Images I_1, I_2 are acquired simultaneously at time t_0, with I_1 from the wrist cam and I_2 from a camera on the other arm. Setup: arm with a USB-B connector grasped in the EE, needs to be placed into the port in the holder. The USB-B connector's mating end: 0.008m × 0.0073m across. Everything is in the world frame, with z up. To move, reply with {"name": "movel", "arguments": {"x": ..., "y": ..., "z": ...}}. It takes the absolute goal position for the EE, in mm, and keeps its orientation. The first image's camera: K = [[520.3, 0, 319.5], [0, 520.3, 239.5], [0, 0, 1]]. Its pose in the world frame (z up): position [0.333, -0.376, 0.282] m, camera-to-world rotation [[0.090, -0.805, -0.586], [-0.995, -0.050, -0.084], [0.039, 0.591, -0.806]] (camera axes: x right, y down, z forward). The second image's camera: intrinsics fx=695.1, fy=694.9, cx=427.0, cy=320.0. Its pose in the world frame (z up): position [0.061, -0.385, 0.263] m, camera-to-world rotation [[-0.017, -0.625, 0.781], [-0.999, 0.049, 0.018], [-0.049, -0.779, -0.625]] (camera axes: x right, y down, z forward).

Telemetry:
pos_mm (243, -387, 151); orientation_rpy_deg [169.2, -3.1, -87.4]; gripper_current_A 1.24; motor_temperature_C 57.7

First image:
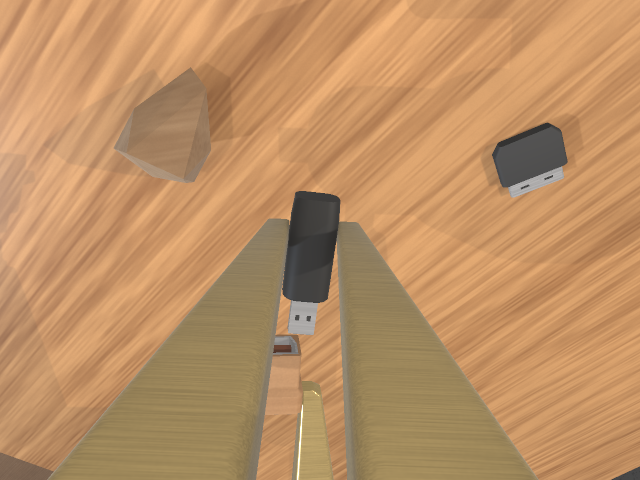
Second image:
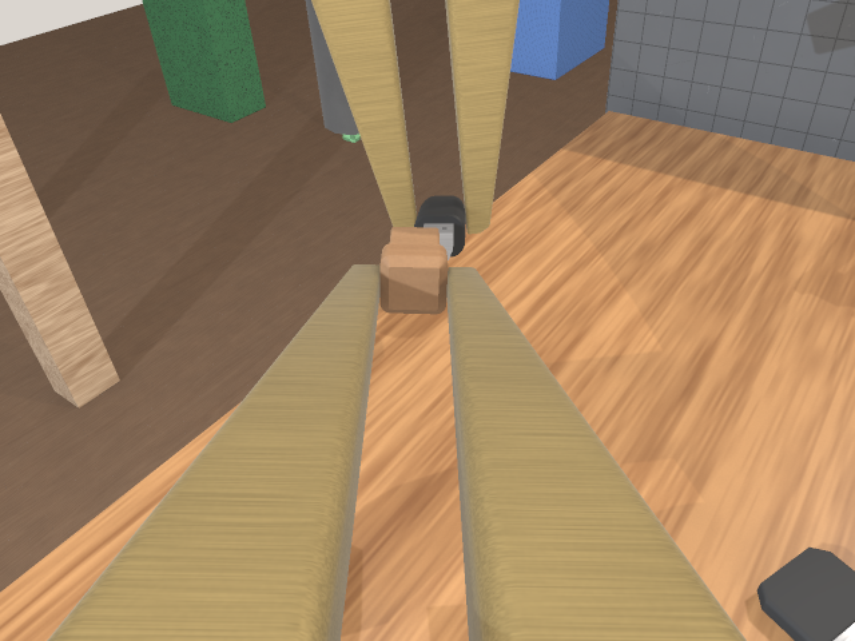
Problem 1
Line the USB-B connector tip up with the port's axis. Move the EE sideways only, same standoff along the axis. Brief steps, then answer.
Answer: Now at (243, -387, 151)
Move by (0, 6, 2)
x: 243 + 0 = 243
y: -387 + 6 = -381
z: 151 + 2 = 153
Answer: {"name": "movel", "arguments": {"x": 243, "y": -381, "z": 153}}
